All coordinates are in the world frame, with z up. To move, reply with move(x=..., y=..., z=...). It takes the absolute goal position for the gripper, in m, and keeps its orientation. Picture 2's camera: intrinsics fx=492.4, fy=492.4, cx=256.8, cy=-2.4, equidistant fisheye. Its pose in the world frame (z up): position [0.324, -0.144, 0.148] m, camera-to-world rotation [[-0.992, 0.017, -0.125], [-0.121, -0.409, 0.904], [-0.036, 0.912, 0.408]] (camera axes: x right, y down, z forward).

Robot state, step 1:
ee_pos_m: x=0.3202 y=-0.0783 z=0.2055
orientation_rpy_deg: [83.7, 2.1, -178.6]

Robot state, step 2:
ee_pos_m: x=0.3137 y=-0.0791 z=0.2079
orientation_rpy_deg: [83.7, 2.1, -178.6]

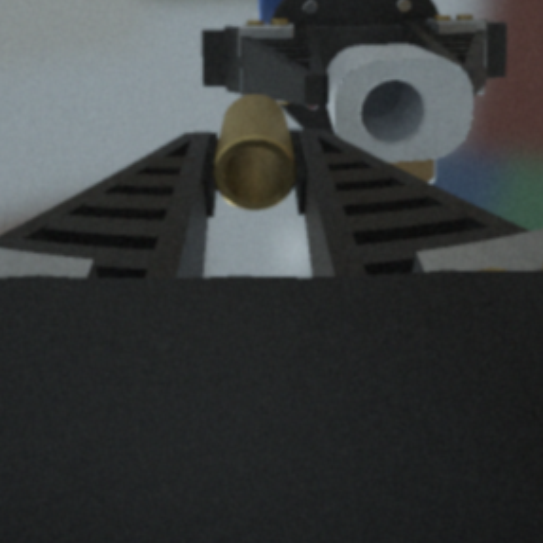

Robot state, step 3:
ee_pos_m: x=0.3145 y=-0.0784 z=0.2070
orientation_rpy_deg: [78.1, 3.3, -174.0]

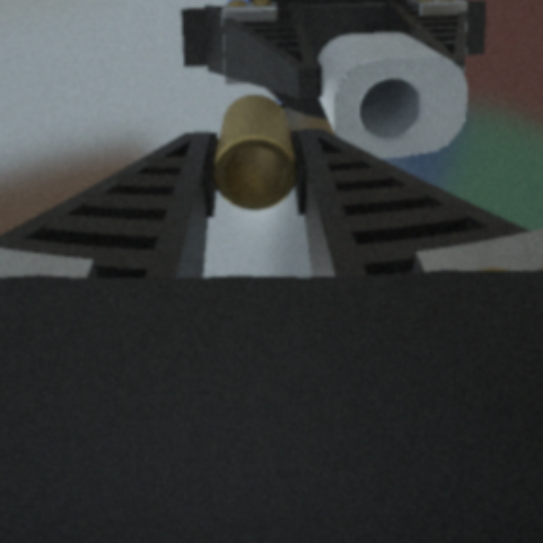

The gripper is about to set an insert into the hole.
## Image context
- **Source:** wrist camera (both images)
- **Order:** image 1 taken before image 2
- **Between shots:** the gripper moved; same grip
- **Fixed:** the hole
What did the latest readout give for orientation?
[78.1, 3.3, -174.0]
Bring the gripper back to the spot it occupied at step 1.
move(x=0.3202, y=-0.0783, z=0.2055)
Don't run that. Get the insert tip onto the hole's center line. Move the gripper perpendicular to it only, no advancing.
move(x=0.2870, y=-0.0808, z=0.2037)
